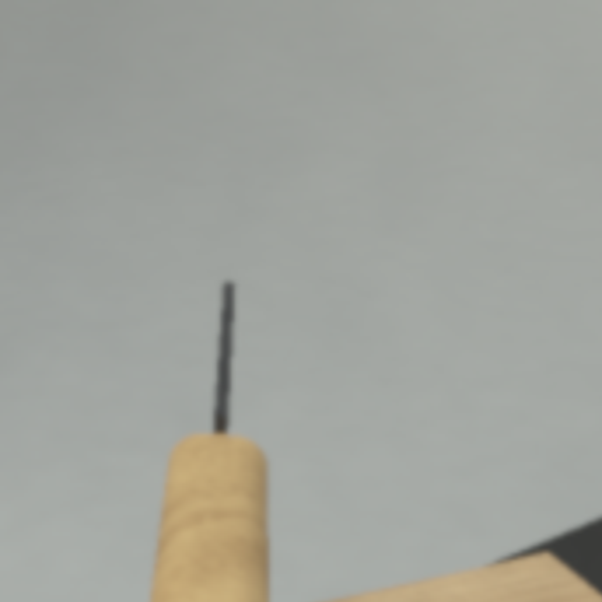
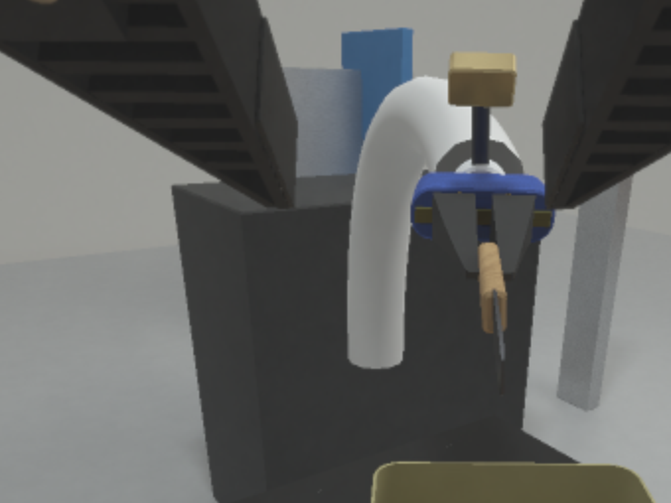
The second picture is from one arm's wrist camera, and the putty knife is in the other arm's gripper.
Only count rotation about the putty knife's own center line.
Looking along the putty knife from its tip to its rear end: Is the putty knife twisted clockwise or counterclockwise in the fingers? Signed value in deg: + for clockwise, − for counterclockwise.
-4.3
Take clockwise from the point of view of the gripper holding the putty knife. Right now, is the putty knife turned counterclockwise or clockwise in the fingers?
Clockwise
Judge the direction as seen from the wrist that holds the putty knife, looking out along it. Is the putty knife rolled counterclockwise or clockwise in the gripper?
Clockwise
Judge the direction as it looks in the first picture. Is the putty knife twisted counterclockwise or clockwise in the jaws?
Clockwise
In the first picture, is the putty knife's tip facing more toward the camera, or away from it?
Away
